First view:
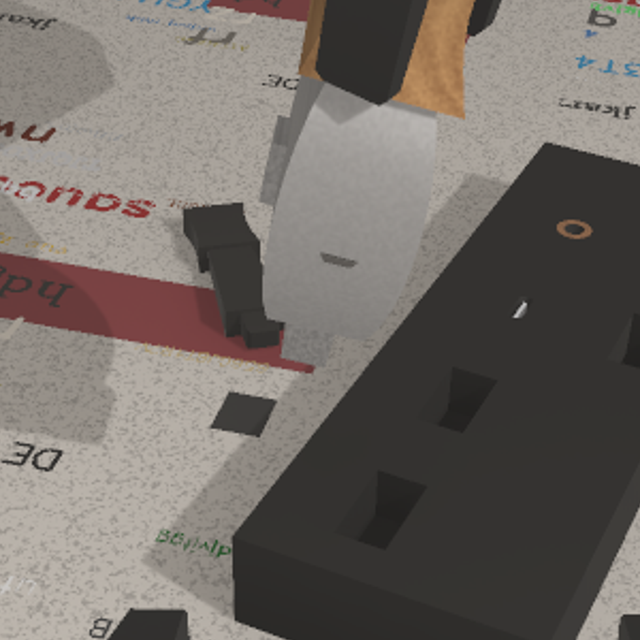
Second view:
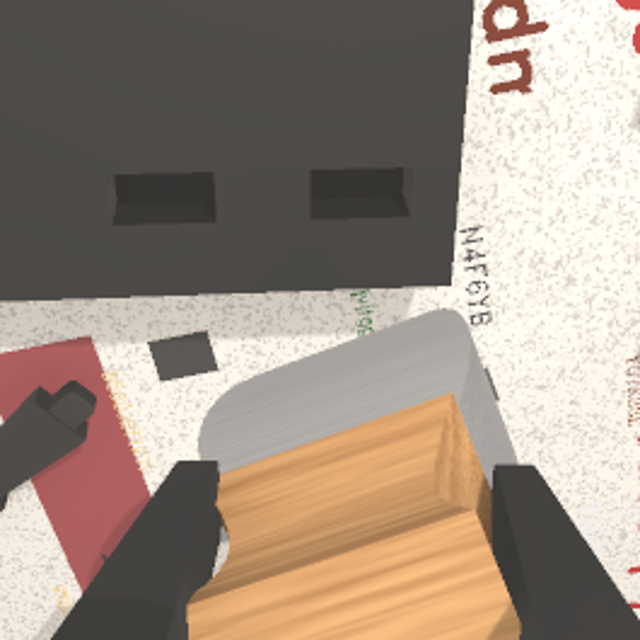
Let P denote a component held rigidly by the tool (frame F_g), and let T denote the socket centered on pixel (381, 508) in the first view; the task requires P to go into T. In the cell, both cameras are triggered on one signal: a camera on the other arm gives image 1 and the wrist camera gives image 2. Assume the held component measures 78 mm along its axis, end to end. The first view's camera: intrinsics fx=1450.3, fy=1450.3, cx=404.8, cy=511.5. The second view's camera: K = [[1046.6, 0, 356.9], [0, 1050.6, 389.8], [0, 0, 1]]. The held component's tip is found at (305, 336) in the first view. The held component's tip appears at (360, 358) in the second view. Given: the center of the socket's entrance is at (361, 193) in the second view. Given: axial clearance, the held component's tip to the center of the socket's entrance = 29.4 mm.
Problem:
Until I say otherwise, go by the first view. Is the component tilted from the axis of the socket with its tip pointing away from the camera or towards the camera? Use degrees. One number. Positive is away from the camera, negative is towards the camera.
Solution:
-2

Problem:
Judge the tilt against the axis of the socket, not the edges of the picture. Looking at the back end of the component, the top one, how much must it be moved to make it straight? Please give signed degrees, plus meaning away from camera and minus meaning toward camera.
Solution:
-2°

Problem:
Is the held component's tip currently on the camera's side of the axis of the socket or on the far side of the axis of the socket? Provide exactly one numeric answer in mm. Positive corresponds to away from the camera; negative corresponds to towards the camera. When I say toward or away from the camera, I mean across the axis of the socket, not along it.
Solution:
9.6

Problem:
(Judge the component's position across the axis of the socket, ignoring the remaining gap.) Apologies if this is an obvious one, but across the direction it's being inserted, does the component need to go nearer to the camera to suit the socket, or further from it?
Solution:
nearer

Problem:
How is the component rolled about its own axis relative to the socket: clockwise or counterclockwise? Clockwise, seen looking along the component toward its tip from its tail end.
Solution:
counterclockwise

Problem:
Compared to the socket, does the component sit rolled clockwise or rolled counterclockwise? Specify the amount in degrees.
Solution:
counterclockwise, 22 deg

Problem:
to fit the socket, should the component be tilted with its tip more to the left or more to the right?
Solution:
right

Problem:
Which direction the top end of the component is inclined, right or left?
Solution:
It is inclined to the right.

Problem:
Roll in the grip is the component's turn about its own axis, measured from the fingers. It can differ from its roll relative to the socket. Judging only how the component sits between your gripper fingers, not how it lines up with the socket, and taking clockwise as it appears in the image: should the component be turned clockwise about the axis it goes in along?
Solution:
Yes

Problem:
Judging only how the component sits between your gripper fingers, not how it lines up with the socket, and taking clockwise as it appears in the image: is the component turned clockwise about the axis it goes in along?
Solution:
No

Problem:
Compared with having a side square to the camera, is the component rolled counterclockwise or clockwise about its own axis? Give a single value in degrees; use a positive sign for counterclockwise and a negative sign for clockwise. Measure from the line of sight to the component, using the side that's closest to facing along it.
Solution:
5
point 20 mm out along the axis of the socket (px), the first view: (387, 419)
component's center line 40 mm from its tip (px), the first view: (365, 120)
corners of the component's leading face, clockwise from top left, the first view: (288, 307), (328, 317), (323, 367), (281, 357)
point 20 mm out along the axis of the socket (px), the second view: (374, 243)
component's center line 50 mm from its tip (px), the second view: (359, 511)
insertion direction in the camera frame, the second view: [-0.11, -0.57, 0.81]
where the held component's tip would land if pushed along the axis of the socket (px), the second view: (343, 275)
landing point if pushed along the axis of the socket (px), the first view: (303, 470)
